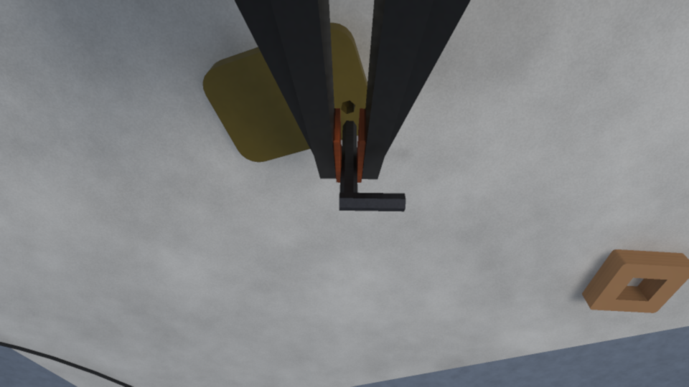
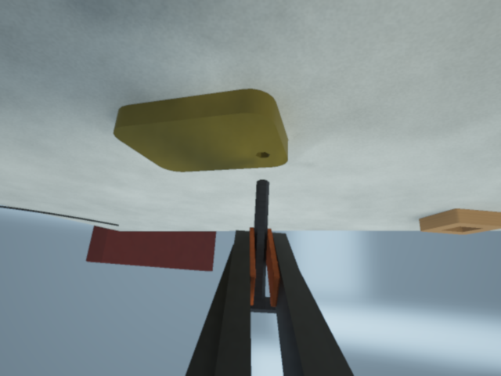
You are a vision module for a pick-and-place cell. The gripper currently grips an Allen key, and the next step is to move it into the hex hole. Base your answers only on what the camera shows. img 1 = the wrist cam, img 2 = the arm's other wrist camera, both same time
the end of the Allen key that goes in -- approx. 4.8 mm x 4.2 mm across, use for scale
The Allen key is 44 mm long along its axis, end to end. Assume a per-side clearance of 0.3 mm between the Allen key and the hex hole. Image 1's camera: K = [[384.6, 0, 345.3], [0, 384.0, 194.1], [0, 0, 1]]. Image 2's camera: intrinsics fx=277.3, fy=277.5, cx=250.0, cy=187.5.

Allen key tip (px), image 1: [349, 125]
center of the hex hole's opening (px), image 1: [348, 107]
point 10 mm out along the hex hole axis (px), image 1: [347, 120]
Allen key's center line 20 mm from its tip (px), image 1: [349, 157]
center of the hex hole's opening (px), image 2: [262, 155]
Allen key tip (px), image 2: [263, 181]
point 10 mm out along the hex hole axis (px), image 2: [261, 181]
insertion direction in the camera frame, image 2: [0.06, -0.95, 0.30]
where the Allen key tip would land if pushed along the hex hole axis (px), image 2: [264, 158]
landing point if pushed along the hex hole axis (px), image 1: [349, 113]

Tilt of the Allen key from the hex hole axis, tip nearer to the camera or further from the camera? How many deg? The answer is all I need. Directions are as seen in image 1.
0°

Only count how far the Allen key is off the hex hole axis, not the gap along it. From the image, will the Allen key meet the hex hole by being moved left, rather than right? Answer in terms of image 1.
Yes

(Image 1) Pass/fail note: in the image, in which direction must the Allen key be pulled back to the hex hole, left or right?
Left

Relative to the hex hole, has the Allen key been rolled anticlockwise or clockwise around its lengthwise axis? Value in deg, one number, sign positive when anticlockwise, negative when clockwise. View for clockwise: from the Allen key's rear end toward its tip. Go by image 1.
-19

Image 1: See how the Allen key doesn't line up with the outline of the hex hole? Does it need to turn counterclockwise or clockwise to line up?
counterclockwise

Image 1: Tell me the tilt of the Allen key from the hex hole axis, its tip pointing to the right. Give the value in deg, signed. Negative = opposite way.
0

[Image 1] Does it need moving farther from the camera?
No.
